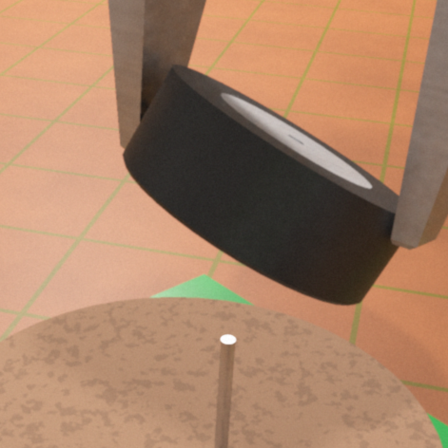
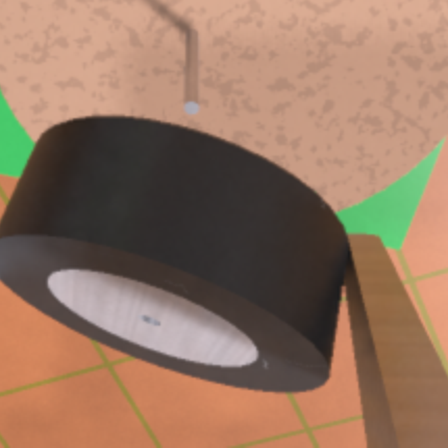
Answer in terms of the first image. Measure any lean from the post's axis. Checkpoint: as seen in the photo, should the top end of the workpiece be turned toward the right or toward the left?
left
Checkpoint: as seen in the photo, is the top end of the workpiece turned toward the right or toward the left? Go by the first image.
right
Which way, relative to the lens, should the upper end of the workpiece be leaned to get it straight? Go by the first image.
Toward the lens
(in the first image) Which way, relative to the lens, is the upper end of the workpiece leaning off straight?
Away from the lens
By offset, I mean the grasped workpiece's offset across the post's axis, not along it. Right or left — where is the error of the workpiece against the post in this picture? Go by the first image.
Right
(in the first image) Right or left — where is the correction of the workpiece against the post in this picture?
Left
